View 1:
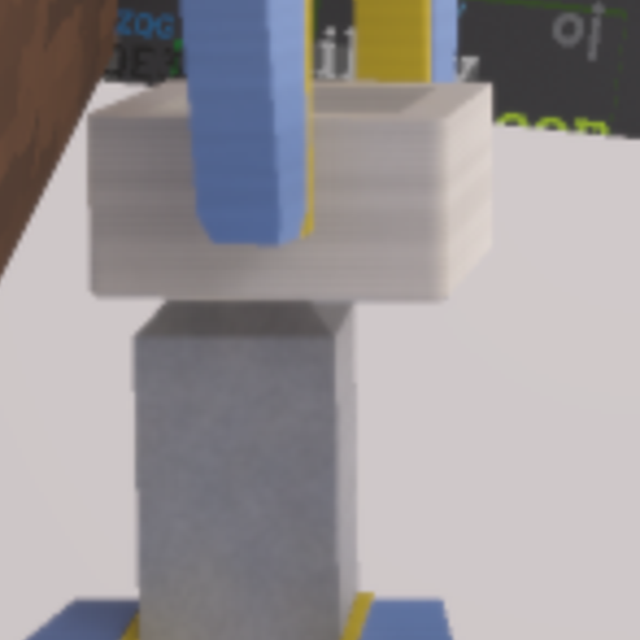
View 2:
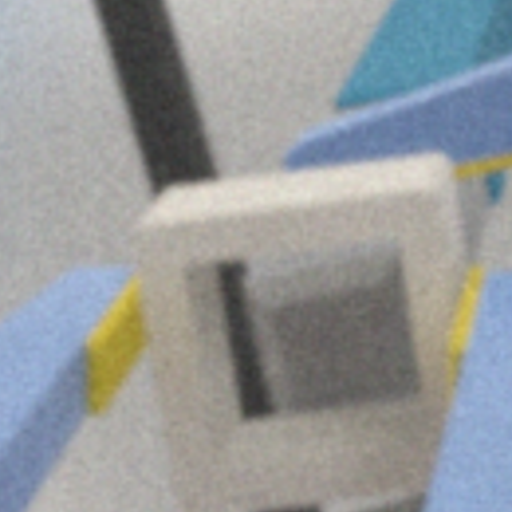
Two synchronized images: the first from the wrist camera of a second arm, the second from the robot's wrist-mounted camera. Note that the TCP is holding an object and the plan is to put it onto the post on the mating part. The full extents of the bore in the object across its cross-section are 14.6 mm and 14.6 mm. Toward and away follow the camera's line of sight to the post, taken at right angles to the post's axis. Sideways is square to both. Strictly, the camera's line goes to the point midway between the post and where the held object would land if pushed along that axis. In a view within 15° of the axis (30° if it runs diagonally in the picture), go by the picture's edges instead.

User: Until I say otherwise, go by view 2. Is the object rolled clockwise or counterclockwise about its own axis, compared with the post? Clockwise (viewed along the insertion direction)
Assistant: clockwise

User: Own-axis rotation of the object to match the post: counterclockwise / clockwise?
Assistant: counterclockwise

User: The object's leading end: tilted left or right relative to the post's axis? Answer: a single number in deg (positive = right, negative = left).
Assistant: 0

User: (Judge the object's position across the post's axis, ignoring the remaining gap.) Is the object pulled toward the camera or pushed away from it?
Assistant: pulled

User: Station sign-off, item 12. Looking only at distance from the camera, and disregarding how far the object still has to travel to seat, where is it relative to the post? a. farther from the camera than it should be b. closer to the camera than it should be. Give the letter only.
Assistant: b

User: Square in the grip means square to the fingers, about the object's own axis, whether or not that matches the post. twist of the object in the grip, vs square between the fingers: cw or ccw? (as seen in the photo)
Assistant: ccw

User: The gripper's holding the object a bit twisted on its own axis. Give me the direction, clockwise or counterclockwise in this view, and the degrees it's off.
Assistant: Counterclockwise, 8°

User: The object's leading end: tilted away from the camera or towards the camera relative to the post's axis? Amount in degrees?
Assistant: 0°
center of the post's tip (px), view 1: (246, 289)
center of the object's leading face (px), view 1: (301, 271)
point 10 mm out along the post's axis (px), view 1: (244, 124)
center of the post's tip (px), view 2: (338, 350)
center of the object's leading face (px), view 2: (326, 311)
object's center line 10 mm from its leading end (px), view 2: (308, 353)
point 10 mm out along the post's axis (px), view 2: (320, 394)
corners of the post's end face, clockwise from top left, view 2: (268, 308), (381, 284), (407, 392), (295, 416)
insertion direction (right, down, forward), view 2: [-0.02, -0.15, 0.99]
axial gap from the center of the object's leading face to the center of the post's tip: 1.1 mm
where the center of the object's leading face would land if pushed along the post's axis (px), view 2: (328, 306)
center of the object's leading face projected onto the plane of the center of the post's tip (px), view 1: (301, 289)

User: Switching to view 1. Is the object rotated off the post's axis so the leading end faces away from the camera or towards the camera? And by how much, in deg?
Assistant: 0°
